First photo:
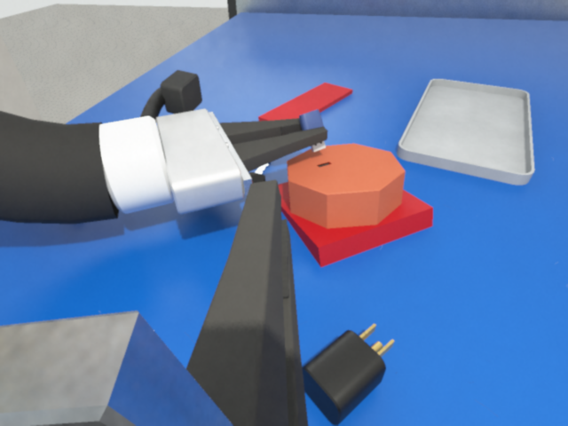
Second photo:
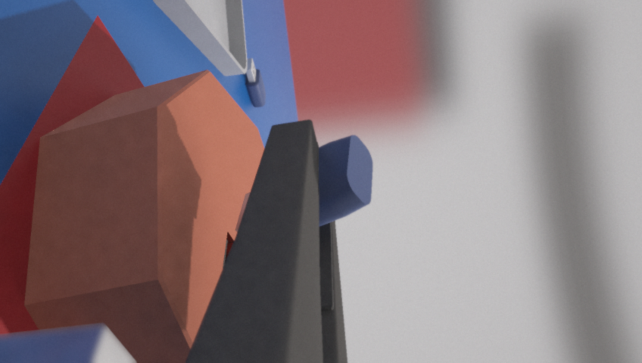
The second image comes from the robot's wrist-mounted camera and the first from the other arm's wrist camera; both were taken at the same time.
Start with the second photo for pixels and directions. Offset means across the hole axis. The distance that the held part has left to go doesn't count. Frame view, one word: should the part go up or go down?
down

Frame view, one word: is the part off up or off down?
up

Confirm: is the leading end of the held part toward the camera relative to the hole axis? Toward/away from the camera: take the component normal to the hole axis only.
yes

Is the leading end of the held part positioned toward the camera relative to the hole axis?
yes

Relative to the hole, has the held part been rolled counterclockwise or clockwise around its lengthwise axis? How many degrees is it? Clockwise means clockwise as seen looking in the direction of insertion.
3 degrees clockwise

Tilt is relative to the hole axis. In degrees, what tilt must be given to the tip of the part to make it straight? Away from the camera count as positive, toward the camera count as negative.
-19°

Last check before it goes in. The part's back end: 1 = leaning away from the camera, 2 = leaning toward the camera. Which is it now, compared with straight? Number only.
2

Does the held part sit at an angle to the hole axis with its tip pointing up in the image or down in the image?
down

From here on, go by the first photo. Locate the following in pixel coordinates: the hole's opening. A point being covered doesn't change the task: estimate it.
(324, 164)

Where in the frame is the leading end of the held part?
(319, 149)

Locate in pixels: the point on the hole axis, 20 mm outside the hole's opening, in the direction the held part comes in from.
(324, 142)

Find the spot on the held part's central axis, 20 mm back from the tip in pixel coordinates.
(312, 127)

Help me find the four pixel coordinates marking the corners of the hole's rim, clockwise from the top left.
(316, 165), (329, 161), (332, 163), (319, 167)

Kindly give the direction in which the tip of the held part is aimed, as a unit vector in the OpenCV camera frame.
[0.30, 0.91, 0.27]

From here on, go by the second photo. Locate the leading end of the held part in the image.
(245, 216)

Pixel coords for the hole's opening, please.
(228, 255)

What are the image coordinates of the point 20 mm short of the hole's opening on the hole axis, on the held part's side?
(301, 240)

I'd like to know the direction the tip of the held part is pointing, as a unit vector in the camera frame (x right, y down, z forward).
[-0.80, 0.35, 0.48]

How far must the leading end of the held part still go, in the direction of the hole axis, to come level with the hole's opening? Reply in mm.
9.3 mm

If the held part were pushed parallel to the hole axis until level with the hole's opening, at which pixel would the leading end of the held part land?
(210, 224)

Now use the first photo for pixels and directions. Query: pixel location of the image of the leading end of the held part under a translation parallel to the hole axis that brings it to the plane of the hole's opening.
(319, 159)

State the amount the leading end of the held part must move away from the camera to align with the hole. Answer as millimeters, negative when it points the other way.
-10.8

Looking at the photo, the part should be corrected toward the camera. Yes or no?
Yes
